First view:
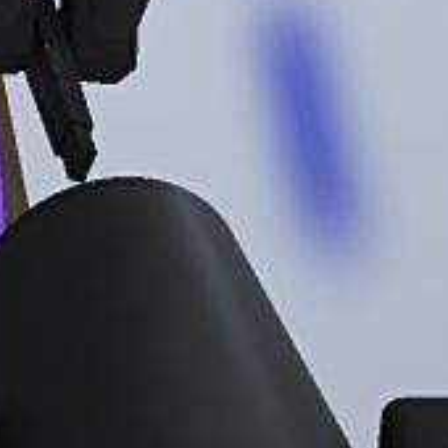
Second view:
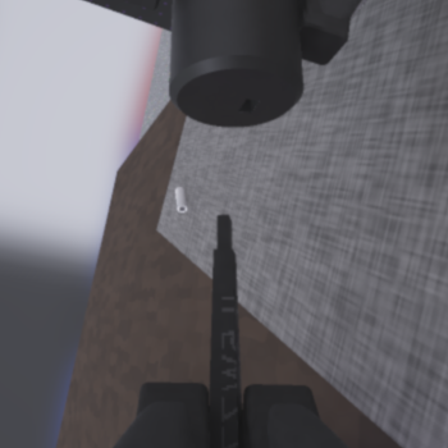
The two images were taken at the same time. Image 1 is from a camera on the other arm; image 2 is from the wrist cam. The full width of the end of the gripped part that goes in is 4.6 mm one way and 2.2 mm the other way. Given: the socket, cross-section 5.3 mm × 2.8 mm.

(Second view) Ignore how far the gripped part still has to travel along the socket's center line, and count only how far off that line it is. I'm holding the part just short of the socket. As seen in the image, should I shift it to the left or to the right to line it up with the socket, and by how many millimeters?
To the right, 5.1 mm
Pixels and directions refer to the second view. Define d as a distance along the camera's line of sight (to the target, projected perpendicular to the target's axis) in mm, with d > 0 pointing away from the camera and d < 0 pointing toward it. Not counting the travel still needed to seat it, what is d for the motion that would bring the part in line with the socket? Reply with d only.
1.8
